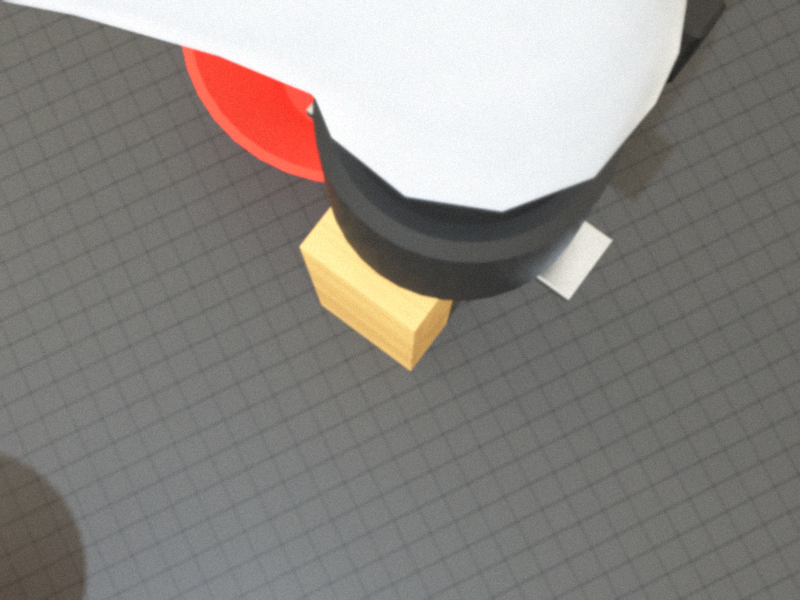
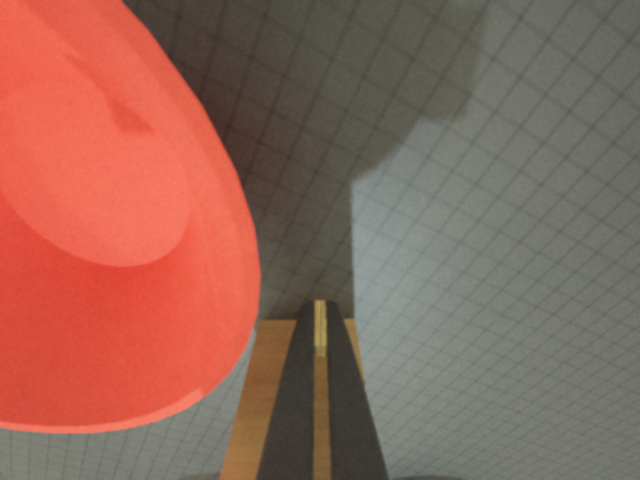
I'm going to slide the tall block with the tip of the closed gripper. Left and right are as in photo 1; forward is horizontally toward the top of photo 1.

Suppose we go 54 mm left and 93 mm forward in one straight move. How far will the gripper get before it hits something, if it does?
About 15 mm
